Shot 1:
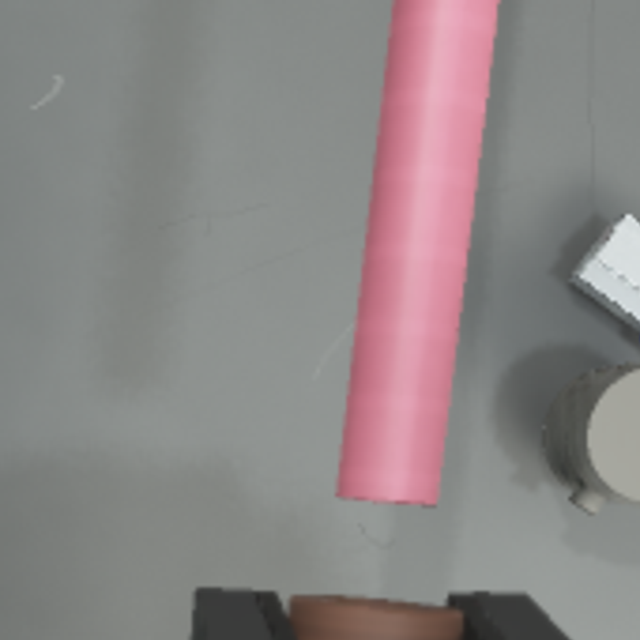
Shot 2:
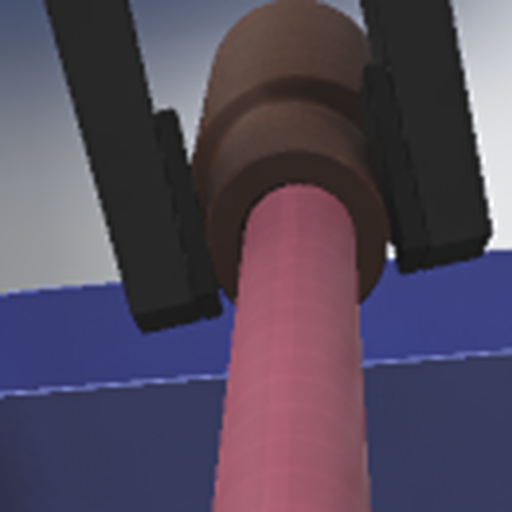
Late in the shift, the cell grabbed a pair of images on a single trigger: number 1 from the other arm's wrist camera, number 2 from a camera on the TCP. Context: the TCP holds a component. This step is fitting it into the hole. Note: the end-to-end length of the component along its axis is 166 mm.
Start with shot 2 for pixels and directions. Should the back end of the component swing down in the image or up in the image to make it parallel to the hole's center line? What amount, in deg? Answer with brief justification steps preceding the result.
Leading end at (299, 238)
50 mm back along its center line: (295, 374)
If it were straight, that would be at (301, 357)
The difference has a component of 17.5 px down in the image
At about 12.58 px/mm, that's 17.5 / 12.58 = 1.4 mm
Its back end leans asin(1.4 / 50) = 2° that way, so its leading end points up in the image
Answer: Up, 2 deg

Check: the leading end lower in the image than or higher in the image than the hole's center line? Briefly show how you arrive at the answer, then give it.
Leading end at (299, 238), hole at (297, 239)
Gap along the axis ≈ 10.8 mm
Pushed straight in, it lands at (299, 218)
Its miss has a component of 20.6 px up in the image
Scale that way ≈ 10.09 px/mm
Offset = 20.6 / 10.09 = 2.0 mm
Answer: Higher

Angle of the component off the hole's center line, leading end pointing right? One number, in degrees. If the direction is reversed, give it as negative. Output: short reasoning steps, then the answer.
Leading end at (299, 238)
50 mm back along its center line: (295, 374)
If it were straight, that would be at (301, 357)
The difference has a component of 5.5 px left
At about 12.91 px/mm, that's 5.5 / 12.91 = 0.4 mm
Its back end leans asin(0.4 / 50) = 0° that way
Answer: 0

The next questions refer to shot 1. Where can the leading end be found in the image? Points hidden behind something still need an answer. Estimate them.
(385, 501)

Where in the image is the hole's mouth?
(375, 602)

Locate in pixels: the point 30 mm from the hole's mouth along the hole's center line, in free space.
(407, 317)

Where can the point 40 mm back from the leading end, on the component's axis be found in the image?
(432, 110)

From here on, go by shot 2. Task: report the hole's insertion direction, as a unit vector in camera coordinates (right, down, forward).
[0.01, -0.24, 0.97]

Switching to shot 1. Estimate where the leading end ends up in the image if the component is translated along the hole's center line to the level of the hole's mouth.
(374, 603)

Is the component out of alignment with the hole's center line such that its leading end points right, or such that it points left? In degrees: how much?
0 deg
